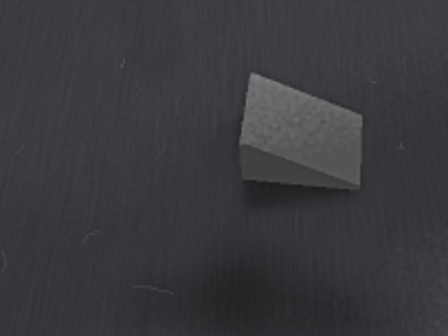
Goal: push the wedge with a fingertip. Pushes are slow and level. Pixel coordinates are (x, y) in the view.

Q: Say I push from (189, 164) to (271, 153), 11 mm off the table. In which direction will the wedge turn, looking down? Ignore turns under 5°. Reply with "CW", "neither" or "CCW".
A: CCW
